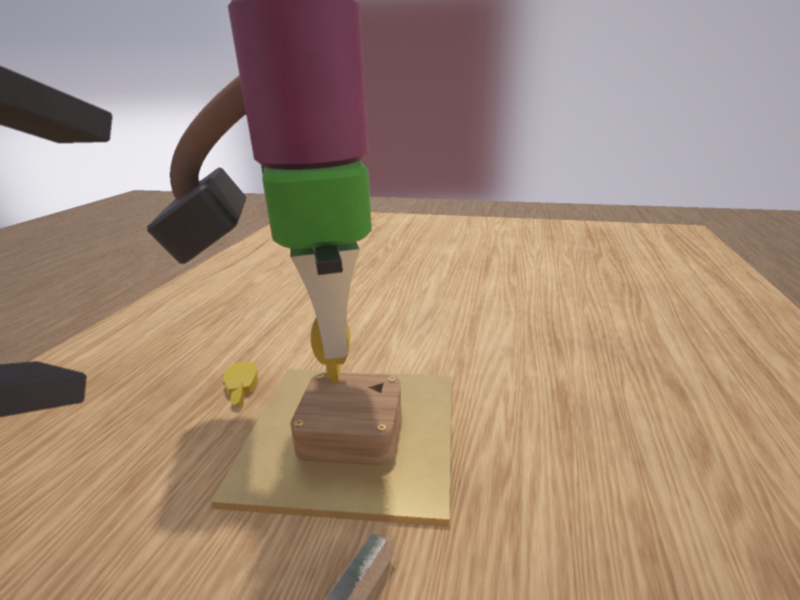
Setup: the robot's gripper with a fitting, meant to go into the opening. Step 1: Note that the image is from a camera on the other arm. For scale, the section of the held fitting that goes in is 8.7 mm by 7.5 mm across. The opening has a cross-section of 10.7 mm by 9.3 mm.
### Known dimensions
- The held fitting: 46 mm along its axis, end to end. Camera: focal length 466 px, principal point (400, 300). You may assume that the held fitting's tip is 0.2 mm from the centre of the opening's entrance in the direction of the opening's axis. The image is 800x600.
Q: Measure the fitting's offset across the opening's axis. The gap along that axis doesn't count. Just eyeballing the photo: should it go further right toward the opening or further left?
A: It should go further right.
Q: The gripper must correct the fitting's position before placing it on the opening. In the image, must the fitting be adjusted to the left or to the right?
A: To the right
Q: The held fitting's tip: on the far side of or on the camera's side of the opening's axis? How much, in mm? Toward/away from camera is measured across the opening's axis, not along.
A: 9 mm to the far side
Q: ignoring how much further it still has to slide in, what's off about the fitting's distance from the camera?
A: it's too far
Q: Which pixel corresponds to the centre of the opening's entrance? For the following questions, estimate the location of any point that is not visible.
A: (377, 387)
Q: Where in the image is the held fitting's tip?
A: (336, 382)
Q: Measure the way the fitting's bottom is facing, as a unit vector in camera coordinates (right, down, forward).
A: [0.04, 0.90, 0.44]
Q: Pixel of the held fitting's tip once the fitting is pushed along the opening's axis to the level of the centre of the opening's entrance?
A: (336, 382)
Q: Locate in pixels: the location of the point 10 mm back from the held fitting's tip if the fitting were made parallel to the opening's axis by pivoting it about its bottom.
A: (334, 368)
